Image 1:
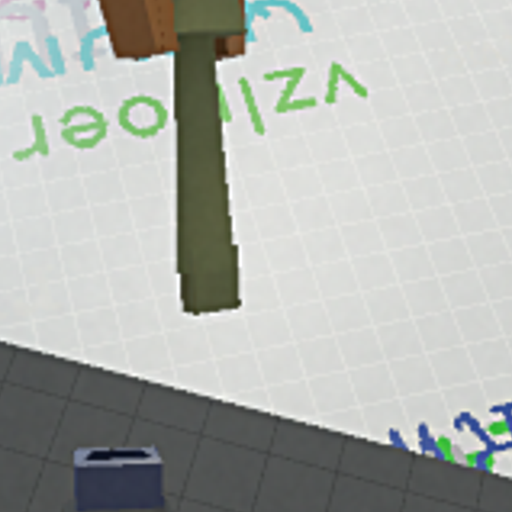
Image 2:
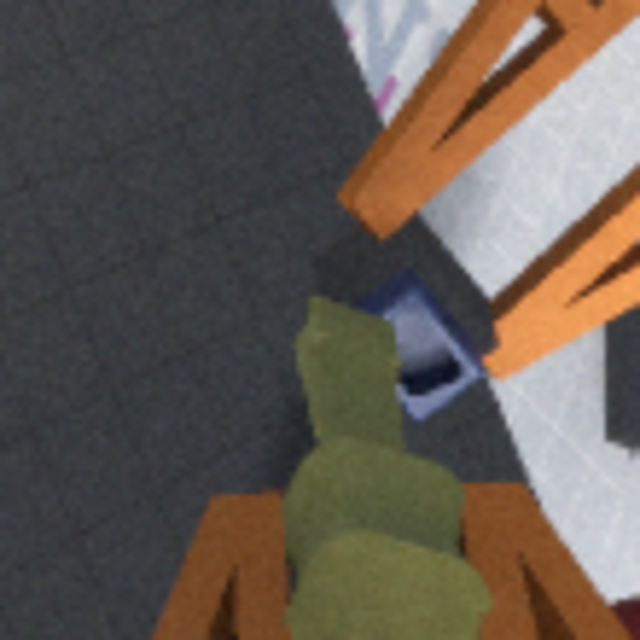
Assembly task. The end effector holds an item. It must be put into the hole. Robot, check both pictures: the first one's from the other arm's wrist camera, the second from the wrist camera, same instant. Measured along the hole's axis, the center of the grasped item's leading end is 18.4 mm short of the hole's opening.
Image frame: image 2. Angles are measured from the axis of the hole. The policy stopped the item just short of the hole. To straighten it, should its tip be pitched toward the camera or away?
Its tip should be pitched away from the camera.
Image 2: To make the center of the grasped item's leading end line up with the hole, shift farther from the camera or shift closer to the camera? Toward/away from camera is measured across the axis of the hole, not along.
farther
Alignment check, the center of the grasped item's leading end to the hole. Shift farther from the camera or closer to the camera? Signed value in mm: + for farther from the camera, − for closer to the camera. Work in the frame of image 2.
10.6
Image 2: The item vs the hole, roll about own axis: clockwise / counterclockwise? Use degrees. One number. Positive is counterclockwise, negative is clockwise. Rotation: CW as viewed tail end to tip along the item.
30
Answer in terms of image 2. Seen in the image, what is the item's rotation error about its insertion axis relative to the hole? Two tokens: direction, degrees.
anticlockwise 30
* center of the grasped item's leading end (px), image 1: [208, 310]
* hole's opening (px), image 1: [117, 454]
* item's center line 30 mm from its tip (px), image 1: [195, 74]
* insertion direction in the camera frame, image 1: [0.02, 0.99, 0.13]
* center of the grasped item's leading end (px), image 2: [342, 331]
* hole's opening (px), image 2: [416, 357]
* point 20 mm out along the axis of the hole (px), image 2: [431, 443]
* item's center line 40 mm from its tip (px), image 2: [376, 554]
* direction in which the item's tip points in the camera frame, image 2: [-0.13, -0.27, 0.95]
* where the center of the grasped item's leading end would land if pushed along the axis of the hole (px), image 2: [335, 260]
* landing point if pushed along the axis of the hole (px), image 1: [210, 450]
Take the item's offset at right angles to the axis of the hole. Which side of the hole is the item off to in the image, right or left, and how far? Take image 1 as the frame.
Right, 12.2 mm
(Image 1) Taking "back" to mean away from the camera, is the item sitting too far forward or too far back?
too far back
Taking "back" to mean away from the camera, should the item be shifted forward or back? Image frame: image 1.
forward
